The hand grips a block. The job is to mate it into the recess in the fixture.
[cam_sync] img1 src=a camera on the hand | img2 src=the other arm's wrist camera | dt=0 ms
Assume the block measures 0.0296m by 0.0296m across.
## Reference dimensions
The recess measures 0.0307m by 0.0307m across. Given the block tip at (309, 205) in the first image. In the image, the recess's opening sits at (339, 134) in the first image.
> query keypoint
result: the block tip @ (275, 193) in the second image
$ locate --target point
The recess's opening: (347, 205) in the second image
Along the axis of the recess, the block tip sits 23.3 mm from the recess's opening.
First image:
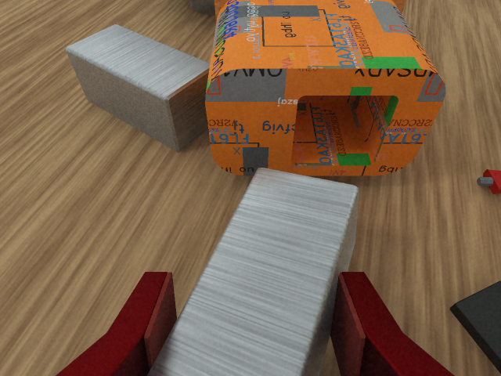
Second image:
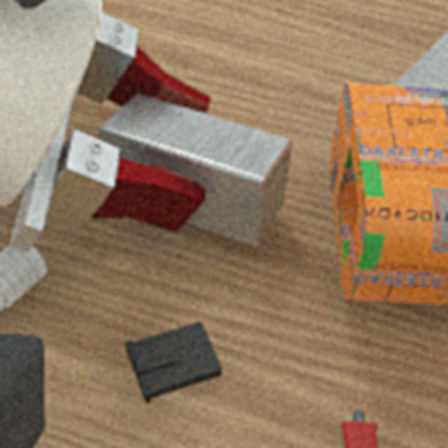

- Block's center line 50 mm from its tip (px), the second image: (150, 153)
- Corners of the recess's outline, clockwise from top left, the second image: (350, 141), (359, 208), (343, 269), (336, 202)
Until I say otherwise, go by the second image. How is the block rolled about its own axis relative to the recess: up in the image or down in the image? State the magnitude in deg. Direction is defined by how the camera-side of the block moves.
Up, 10°
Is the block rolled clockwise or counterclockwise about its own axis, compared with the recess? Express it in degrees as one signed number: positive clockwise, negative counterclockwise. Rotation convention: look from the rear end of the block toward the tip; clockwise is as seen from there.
-10
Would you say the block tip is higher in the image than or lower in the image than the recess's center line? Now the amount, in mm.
Higher, 2.8 mm
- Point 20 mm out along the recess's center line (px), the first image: (350, 179)
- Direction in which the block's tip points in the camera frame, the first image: [0.39, -0.73, 0.56]
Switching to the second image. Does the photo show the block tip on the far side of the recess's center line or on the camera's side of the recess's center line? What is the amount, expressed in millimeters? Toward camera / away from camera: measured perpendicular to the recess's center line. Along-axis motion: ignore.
Far side, 14.2 mm
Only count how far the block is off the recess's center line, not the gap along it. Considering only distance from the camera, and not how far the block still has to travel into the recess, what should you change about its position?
Move it closer to the camera
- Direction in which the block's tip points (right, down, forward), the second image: [0.91, 0.27, -0.31]
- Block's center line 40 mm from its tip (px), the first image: (259, 332)
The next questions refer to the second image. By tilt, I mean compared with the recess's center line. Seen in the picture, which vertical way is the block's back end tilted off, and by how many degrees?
Up, 14°
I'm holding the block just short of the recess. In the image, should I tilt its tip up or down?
Up
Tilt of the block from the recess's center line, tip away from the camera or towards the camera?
Towards
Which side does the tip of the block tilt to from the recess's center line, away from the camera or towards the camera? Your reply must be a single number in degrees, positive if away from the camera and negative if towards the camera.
-19
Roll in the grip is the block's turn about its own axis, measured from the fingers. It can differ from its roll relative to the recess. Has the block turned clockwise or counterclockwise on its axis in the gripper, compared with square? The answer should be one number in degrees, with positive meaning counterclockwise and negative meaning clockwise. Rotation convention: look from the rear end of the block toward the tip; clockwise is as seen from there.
11
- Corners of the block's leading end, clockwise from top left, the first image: (260, 166), (356, 185), (353, 240), (273, 220)
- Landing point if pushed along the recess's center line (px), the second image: (340, 196)
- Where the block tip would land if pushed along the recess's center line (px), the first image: (302, 152)
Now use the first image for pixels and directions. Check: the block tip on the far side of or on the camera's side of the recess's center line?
Far side
